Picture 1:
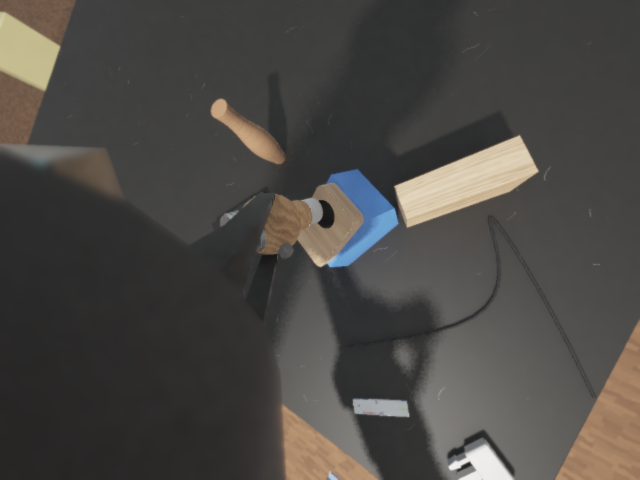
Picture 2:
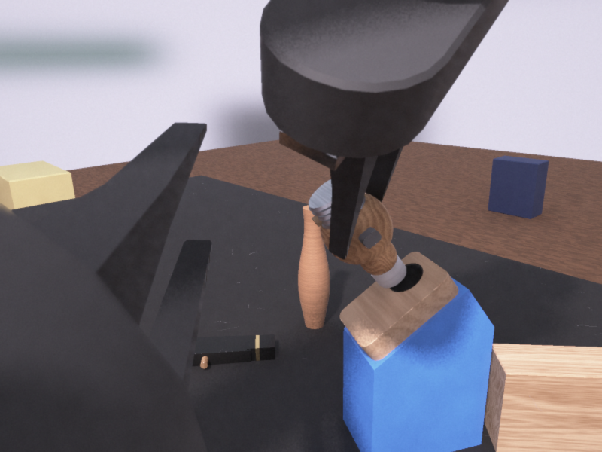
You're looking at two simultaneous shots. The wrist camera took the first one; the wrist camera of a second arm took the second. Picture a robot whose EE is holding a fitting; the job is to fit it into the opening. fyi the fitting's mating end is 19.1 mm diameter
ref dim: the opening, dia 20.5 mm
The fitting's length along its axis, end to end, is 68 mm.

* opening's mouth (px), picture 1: [323, 214]
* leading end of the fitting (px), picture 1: [314, 209]
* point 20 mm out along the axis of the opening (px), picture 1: [303, 221]
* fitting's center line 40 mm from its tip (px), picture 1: [270, 224]
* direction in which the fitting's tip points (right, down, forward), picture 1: [0.70, -0.31, 0.64]
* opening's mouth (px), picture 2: [405, 277]
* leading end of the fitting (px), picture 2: [392, 276]
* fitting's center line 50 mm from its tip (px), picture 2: [346, 215]
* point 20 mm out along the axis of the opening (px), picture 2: [387, 253]
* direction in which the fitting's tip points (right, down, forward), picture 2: [0.59, 0.71, 0.38]
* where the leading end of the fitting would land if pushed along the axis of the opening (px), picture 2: [392, 276]
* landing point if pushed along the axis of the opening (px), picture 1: [314, 209]
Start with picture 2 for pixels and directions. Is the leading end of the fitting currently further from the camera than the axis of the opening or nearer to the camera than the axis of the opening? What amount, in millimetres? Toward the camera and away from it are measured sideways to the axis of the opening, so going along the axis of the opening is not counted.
further, 8.1 mm
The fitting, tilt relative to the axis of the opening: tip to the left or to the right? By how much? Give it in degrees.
0°
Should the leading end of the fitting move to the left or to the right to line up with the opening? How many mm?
right, 5.5 mm
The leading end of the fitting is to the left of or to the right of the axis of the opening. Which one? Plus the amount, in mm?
left, 5.5 mm
